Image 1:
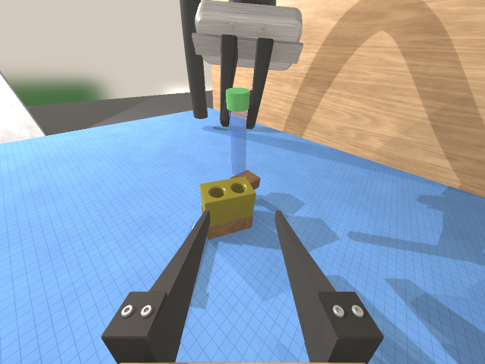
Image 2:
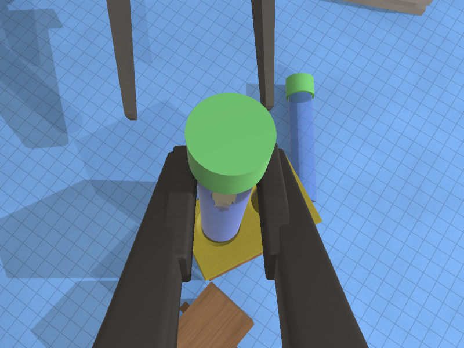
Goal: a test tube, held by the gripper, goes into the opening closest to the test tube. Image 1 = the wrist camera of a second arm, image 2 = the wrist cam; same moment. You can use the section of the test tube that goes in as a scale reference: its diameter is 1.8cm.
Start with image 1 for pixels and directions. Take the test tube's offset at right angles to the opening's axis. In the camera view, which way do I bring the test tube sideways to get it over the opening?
To the right
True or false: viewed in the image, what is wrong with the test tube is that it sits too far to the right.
False
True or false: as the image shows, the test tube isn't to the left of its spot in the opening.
False
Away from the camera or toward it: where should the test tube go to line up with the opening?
Toward it
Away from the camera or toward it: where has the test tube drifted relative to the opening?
Away from it
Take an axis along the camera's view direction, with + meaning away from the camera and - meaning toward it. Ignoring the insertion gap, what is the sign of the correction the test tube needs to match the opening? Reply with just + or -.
-
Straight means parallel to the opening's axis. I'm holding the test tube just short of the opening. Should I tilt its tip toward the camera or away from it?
Toward the camera.
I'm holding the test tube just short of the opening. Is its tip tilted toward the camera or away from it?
Away from the camera.
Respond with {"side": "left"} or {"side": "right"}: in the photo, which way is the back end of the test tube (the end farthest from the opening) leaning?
{"side": "left"}
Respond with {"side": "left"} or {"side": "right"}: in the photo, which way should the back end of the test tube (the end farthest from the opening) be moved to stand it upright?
{"side": "right"}
